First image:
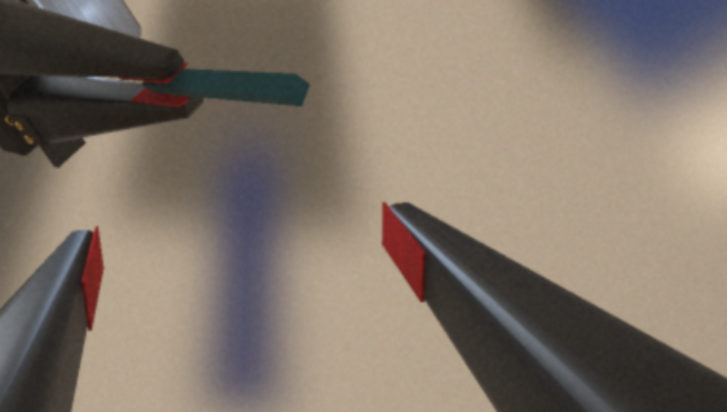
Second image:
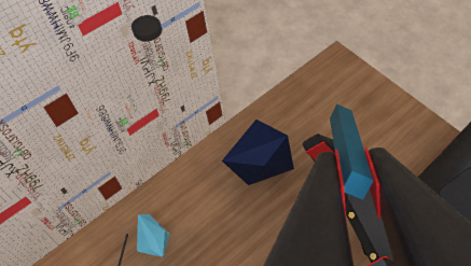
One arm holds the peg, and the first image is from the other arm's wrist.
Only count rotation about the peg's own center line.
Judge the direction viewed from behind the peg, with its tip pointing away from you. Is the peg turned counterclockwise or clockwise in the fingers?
clockwise

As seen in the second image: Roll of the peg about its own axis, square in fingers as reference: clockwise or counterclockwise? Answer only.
clockwise

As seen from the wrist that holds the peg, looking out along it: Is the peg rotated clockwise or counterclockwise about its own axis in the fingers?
clockwise

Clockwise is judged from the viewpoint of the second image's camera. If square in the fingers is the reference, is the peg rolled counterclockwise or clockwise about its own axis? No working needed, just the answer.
clockwise
